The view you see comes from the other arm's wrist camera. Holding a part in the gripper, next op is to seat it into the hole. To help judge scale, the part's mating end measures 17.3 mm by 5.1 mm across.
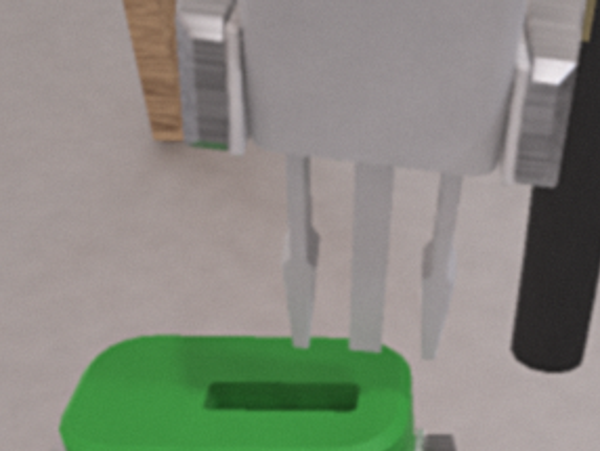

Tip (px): (366, 335)
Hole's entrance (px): (282, 396)
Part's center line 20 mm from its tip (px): (373, 205)
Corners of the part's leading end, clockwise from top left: (297, 309), (437, 323), (435, 360), (292, 346)
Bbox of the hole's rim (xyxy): [201, 381, 360, 411]
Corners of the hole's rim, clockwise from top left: (210, 381), (360, 383), (356, 411), (201, 410)
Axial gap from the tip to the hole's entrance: 9 mm
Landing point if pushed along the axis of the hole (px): (372, 401)

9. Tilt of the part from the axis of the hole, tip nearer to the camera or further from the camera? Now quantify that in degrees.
Further, 19°

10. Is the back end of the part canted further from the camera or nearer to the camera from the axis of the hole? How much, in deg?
Nearer, 19°

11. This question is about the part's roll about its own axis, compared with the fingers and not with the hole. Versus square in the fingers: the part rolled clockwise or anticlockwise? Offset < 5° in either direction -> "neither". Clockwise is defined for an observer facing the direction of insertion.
neither

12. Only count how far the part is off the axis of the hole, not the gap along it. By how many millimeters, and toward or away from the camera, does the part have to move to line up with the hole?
3 mm away from the camera.

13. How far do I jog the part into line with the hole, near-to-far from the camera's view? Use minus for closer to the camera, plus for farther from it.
+3 mm

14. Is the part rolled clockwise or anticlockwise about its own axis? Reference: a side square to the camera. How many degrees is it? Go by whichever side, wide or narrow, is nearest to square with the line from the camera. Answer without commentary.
Clockwise, 1°

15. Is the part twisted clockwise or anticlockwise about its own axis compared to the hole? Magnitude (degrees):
Anticlockwise, 1°

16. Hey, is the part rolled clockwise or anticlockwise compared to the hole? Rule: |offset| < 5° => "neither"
neither

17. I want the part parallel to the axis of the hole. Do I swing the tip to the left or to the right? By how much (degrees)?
Right, 4°
